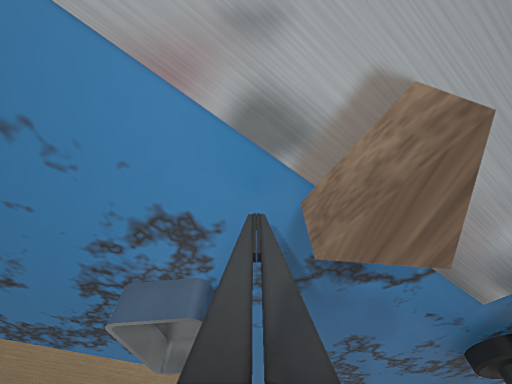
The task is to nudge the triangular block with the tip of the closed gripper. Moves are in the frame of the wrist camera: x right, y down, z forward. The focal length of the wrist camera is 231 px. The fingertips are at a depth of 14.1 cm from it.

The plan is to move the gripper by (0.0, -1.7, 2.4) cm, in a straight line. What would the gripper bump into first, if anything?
The table

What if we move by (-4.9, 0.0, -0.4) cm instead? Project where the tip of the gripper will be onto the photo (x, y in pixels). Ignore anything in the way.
(173, 218)

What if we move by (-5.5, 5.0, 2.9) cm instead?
(181, 281)
